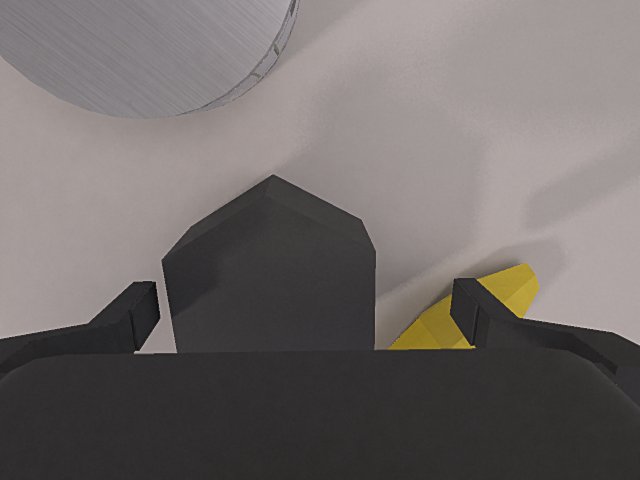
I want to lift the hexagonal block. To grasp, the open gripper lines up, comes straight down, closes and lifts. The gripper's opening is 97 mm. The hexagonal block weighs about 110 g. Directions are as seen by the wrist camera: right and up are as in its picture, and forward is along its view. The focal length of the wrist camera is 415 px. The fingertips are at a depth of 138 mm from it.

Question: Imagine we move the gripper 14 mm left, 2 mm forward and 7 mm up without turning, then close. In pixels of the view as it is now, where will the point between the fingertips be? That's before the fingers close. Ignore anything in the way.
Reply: [264, 277]

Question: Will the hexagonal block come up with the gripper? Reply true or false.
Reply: true

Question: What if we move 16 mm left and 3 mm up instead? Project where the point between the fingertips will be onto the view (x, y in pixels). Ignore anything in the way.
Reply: [257, 288]

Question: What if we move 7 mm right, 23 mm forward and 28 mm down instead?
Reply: [326, 362]
